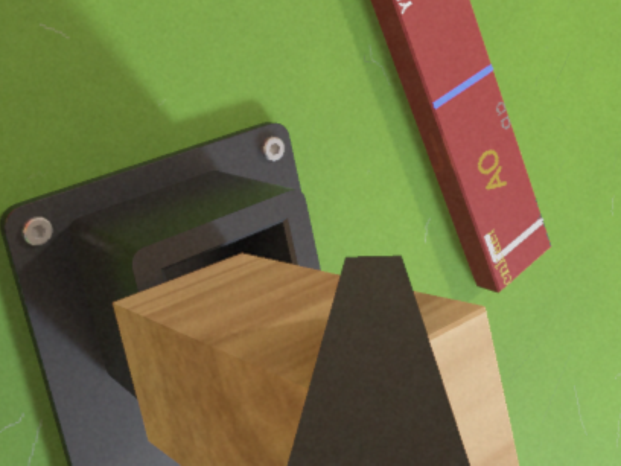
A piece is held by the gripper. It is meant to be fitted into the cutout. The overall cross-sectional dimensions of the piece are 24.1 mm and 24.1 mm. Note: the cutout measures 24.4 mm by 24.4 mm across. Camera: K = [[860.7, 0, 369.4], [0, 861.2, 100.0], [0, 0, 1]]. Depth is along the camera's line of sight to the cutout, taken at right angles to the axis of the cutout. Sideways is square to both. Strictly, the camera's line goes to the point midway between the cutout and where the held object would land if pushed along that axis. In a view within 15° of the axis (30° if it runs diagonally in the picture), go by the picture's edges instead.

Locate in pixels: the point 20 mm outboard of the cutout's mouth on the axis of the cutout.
(301, 337)
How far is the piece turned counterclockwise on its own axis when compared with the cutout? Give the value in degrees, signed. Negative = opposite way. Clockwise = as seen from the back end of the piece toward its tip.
-1.9
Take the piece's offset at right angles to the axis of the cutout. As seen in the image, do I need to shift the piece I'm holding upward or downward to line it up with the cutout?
upward
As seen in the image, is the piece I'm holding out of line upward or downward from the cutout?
downward
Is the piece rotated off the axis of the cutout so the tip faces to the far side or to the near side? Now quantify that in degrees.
4.2° to the far side
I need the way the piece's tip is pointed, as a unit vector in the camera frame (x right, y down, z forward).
[-0.57, 0.05, 0.82]
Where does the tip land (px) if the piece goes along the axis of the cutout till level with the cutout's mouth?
(189, 339)
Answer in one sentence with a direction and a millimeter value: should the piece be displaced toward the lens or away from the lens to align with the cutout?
It should be displaced 6 mm away from the lens.
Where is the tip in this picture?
(195, 343)
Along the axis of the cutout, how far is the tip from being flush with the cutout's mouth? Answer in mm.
2 mm
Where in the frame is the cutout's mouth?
(242, 308)
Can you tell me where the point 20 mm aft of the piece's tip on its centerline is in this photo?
(249, 367)
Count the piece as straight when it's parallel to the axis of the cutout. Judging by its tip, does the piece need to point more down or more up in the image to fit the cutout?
up
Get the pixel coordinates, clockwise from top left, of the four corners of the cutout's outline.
(165, 271), (285, 222), (311, 340), (197, 399)
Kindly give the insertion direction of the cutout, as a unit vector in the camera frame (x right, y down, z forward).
[-0.60, -0.04, 0.80]
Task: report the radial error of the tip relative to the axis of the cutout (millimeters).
11
